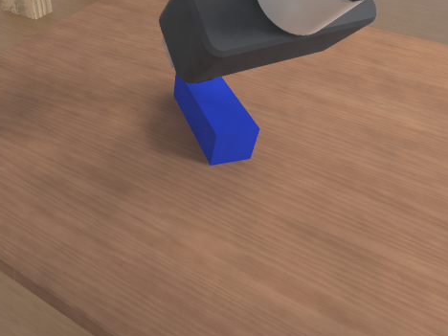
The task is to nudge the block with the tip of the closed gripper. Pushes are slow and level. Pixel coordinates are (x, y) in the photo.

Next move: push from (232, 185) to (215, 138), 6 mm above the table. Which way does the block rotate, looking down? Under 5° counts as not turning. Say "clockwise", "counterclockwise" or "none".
none
